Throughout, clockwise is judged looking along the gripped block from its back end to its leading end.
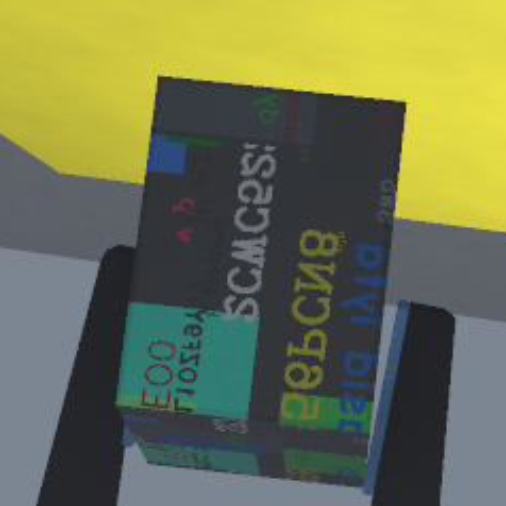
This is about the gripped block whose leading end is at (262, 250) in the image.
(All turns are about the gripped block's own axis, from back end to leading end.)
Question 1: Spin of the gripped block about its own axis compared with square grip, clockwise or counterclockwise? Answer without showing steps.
clockwise
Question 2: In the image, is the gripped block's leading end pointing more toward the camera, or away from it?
toward
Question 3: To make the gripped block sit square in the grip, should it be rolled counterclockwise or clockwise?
counterclockwise
